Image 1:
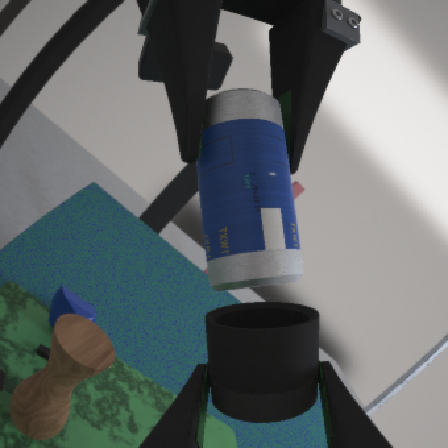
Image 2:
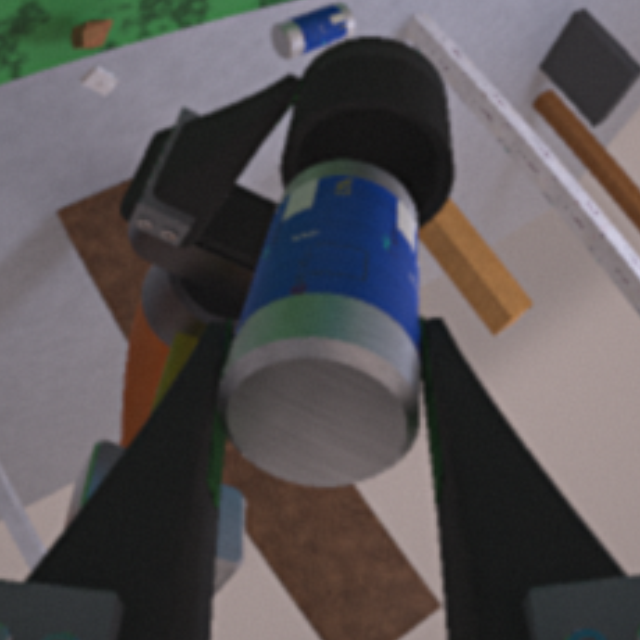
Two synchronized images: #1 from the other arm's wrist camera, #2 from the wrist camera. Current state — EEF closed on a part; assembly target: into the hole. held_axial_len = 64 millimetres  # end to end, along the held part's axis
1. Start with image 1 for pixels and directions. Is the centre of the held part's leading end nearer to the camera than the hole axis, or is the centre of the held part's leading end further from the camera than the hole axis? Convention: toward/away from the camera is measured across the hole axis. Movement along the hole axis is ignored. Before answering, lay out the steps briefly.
Image 1: leading end at (257, 286), hole at (262, 313)
Image 2: leading end at (346, 220), hole at (367, 175)
Let g be the gap along the axis, d the offset away from image 1's camera, and s the offset to the right in image 1
s ≈ -1.2 mm
In image 1 it looks 8.8 mm out along the axis: 0.97 g + 0.24 d = 8.8
In image 2 it looks 10.1 mm out along the axis: 0.59 g - 0.72 d + 0.36 s = 10.1
Solving: g = 10.6 mm, d = -6.0 mm
So: Nearer

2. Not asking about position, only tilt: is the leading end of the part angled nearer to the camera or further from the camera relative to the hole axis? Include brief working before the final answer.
If it were straight, the part would be seen about 81° from end-on
It's seen about 91° from end-on
Its rear end leans 91 - 81 = 10° further from the camera, so its leading end points nearer to the camera
So: Nearer

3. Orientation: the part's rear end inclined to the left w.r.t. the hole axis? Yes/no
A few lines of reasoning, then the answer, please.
Leading end at (257, 286)
50 mm back along its center line: (240, 142)
If it were straight, that would be at (254, 132)
The difference has a component of 15.5 px to the left
At about 3.05 px/mm, that's 15.5 / 3.05 = 5.1 mm
Its rear end leans asin(5.1 / 50) = 6° that way, so its leading end points to the right
So: Yes
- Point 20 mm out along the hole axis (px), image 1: (260, 255)
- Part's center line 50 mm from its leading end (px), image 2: (325, 367)
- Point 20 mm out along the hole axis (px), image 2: (363, 233)
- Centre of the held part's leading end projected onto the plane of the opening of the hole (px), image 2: (349, 191)
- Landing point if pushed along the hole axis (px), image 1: (258, 317)
